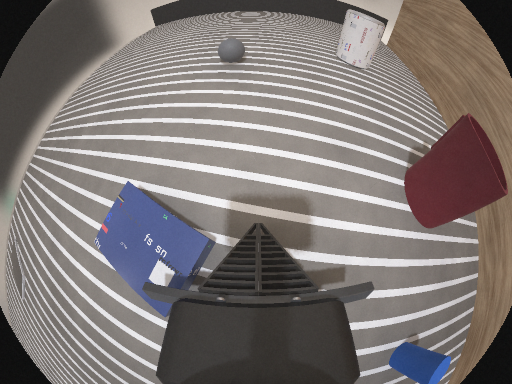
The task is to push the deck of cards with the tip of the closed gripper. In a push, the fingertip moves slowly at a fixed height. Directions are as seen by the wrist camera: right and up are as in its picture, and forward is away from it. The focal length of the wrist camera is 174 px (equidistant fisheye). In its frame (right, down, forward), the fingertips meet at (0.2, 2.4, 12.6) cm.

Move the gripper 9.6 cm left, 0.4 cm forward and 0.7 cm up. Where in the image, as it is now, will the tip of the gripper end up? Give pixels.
(146, 211)

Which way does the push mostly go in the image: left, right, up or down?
left

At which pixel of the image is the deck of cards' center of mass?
(145, 244)

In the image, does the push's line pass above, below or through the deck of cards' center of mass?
Above it

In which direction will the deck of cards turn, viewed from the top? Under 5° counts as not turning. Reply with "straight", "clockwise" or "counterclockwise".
counterclockwise
